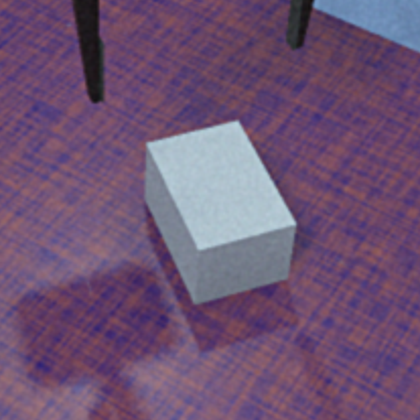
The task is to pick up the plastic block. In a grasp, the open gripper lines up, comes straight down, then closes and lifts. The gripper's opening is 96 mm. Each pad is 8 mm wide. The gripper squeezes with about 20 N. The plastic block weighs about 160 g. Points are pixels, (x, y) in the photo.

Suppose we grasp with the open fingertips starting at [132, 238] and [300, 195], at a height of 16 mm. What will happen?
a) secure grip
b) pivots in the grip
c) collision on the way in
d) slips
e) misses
a
